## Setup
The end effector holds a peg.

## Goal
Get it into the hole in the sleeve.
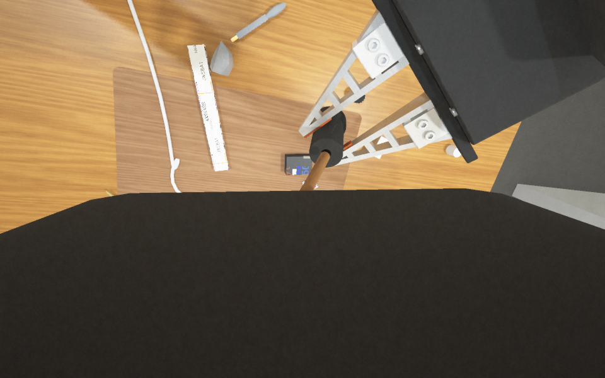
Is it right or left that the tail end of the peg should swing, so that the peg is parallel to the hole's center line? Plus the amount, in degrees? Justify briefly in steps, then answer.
Tip at [325, 156]
30 mm back along its center line: [307, 188]
If it were straight, that would be at [320, 192]
The difference has a component of 13.3 px left
At about 2.26 px/mm, that's 13.3 / 2.26 = 5.9 mm
Its tail end leans asin(5.9 / 30) = 11° that way, so its tip points right
Answer: Right, 11 deg
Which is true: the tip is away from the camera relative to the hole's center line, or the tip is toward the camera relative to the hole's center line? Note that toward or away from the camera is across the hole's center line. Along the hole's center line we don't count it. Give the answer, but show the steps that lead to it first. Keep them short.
Tip at [325, 156], hole at [325, 153]
Gap along the axis ≈ 5.4 mm
Pushed straight in, it lands at [325, 150]
Its miss has a component of 2.8 px toward the camera
Scale that way ≈ 1.59 px/mm
Offset = 2.8 / 1.59 = 1.8 mm
Answer: Toward
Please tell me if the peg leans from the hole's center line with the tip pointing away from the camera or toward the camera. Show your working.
Tip at [325, 156]
30 mm back along its center line: [307, 188]
If it were straight, that would be at [320, 192]
The difference has a component of 1.9 px toward the camera
At about 1.74 px/mm, that's 1.9 / 1.74 = 1.1 mm
Its tail end leans asin(1.1 / 30) = 2° that way, so its tip points away from the camera
Answer: Away
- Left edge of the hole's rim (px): [320, 153]
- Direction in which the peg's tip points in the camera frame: [0.32, -0.56, 0.76]
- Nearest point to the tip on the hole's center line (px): [325, 159]
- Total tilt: 11 deg
